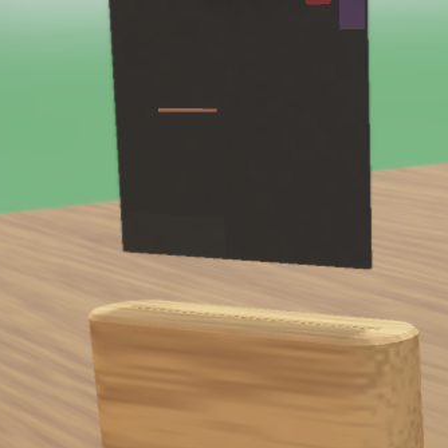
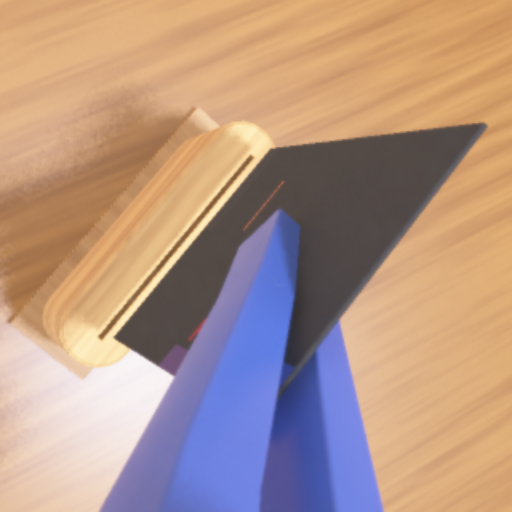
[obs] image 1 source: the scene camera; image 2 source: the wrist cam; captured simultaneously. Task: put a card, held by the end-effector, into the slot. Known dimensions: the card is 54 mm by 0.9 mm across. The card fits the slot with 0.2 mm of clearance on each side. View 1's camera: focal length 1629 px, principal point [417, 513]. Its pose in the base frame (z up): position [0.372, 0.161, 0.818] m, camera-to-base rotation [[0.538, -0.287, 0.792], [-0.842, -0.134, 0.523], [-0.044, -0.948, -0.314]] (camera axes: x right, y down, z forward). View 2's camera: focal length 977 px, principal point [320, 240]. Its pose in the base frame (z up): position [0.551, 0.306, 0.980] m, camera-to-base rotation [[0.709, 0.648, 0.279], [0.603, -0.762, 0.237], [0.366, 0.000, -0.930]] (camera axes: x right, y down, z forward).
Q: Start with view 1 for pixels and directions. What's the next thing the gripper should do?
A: Tilt the card's back end 2 degrees to the left and 3 degrees toward the viewer, pivoting on its leading end. Shift the card 0.7 mm to the right and 1.3 mm toward the viewer. Then push it straight in.
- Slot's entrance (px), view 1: [250, 316]
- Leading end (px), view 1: [241, 260]
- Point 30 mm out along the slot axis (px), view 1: [236, 141]
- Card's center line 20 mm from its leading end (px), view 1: [237, 141]
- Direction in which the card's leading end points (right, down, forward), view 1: [0.01, 0.96, 0.27]
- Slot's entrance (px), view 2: [178, 244]
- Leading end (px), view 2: [195, 241]
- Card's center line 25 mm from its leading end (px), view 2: [232, 246]
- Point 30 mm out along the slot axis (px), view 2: [213, 245]
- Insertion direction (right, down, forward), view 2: [-0.37, 0.00, 0.93]
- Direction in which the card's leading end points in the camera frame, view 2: [-0.41, -0.04, 0.91]
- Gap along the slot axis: 9.7 mm
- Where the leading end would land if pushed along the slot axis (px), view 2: [184, 241]
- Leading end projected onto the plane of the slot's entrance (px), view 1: [245, 315]
